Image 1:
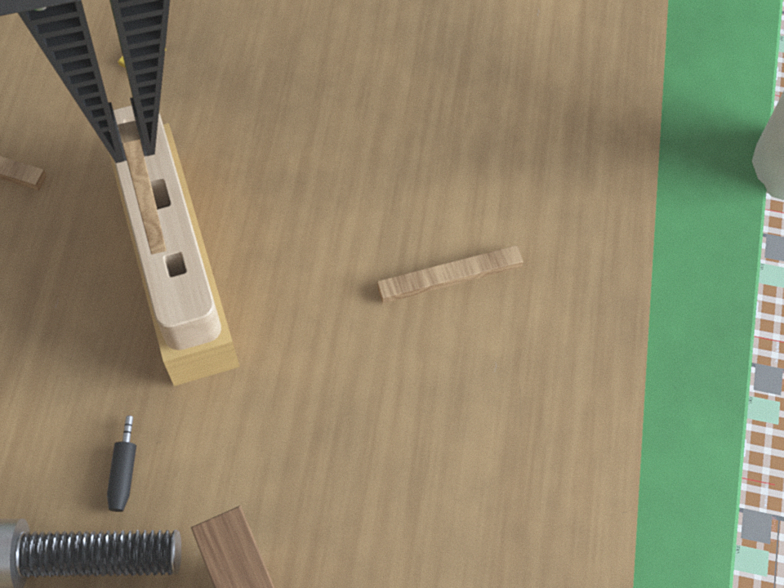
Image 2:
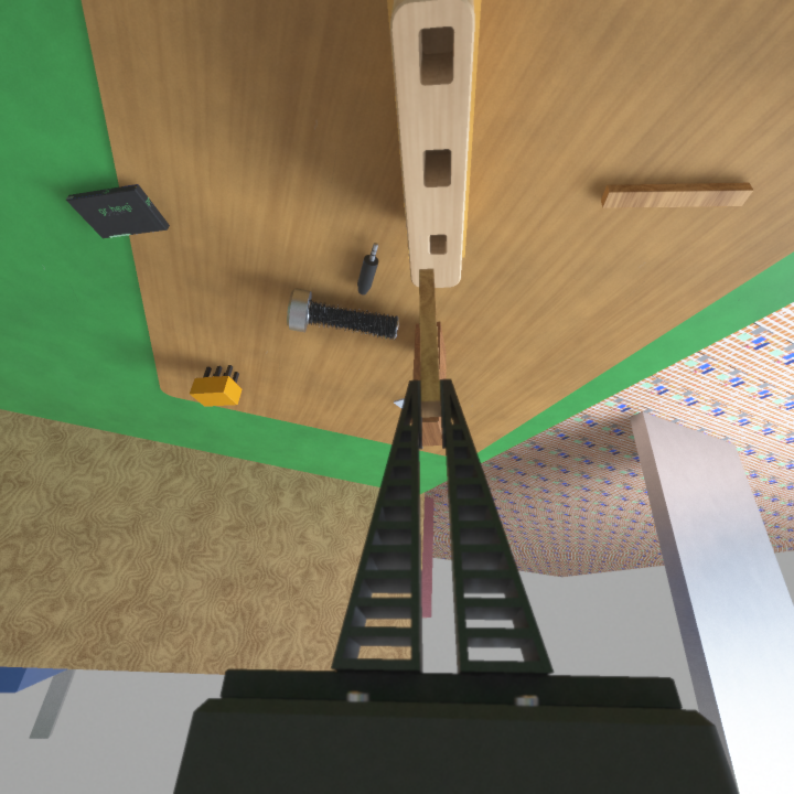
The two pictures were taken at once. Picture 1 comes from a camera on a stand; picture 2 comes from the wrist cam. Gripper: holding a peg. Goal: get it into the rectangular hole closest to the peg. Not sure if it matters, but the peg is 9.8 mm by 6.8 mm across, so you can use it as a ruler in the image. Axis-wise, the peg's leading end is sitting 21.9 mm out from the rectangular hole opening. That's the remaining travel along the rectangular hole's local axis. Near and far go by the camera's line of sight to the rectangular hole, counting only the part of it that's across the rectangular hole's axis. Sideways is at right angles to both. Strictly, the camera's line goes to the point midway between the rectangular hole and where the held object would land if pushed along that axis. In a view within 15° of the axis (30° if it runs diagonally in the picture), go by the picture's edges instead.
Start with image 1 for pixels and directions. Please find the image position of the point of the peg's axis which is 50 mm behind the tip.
[138, 170]
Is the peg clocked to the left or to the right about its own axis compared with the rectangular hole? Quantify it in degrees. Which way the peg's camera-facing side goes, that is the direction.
0 degrees
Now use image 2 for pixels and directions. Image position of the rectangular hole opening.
[437, 244]
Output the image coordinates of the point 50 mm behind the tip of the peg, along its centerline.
[429, 360]
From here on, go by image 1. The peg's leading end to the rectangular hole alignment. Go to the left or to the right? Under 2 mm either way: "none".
Right
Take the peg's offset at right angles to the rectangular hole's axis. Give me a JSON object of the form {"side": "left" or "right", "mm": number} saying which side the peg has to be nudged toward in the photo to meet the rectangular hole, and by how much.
{"side": "right", "mm": 4.6}
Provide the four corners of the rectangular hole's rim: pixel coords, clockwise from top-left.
[163, 256], [181, 251], [187, 272], [169, 277]
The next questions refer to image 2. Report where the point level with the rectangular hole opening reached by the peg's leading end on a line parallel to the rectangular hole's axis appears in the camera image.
[428, 244]
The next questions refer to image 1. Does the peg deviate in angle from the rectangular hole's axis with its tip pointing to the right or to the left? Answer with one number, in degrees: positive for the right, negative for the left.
-4
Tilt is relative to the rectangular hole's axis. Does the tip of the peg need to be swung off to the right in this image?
Yes.
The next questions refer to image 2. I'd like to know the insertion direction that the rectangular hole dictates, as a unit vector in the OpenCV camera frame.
[0.06, -0.87, 0.50]
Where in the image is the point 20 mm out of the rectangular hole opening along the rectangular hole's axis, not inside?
[437, 274]
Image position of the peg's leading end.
[426, 277]
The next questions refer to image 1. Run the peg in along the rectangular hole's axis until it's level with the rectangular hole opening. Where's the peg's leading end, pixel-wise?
[164, 267]
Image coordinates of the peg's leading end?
[156, 243]
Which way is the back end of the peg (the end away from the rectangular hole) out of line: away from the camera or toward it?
Away from the camera
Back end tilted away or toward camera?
away
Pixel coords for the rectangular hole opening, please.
[175, 264]
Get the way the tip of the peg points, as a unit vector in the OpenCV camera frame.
[-0.03, 0.54, 0.84]
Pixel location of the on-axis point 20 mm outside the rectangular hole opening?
[167, 243]
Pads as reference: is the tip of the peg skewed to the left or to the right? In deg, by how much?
0 degrees
